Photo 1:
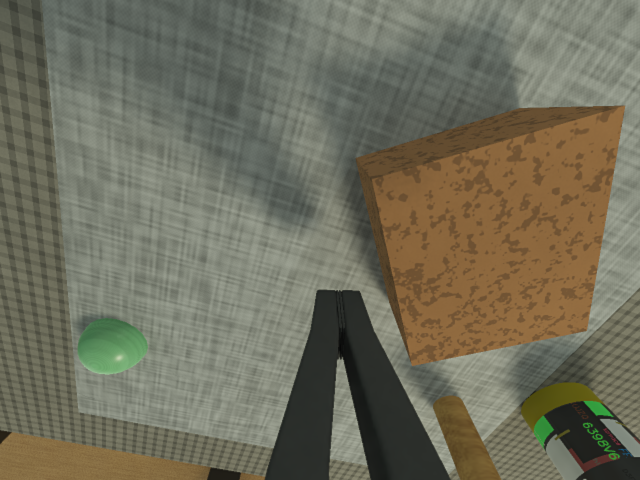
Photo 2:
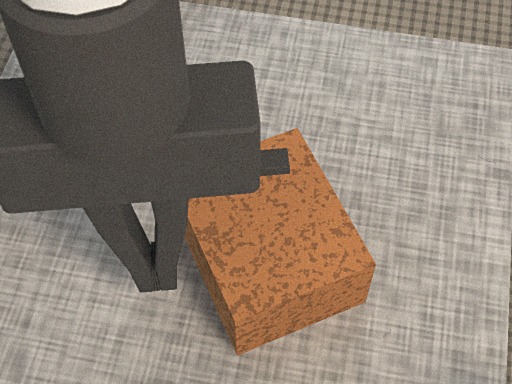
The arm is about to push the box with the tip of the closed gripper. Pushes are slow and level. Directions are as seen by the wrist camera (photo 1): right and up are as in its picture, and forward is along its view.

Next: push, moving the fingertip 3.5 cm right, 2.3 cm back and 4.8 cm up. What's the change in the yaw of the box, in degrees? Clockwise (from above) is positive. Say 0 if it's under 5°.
29

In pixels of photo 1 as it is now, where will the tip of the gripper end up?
(433, 192)

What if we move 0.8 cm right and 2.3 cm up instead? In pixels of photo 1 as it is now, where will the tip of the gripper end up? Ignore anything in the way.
(355, 255)

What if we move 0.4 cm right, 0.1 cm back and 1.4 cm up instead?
(345, 275)

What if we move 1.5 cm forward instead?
(335, 298)

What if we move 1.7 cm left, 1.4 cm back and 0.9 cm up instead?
(297, 291)

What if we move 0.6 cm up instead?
(337, 292)

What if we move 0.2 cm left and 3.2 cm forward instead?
(331, 291)

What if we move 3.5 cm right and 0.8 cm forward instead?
(408, 301)
